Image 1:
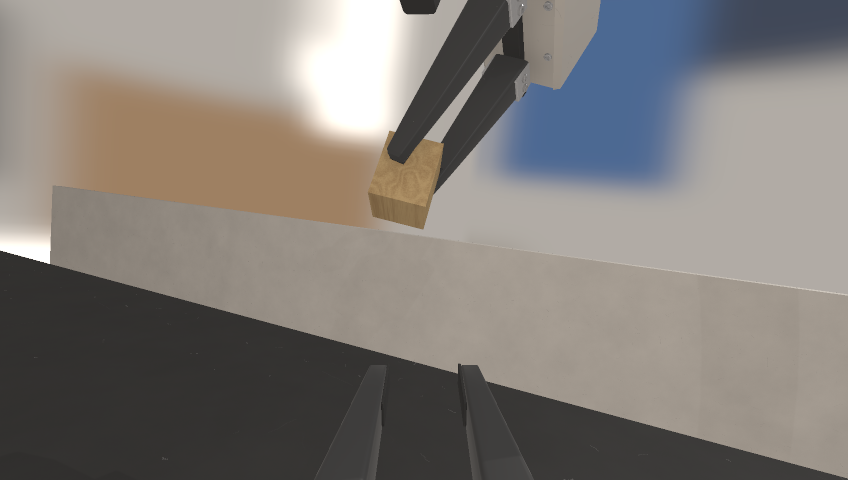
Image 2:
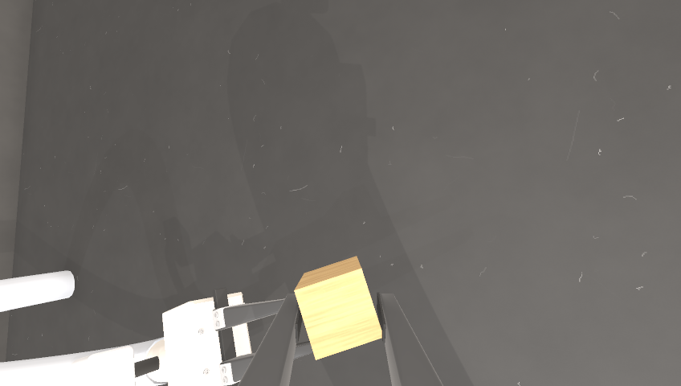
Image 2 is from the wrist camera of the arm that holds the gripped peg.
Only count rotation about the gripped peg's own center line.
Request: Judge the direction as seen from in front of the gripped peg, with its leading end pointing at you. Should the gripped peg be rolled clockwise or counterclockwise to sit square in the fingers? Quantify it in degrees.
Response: counterclockwise, 18°
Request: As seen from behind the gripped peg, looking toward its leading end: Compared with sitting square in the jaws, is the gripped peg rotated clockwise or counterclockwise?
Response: counterclockwise
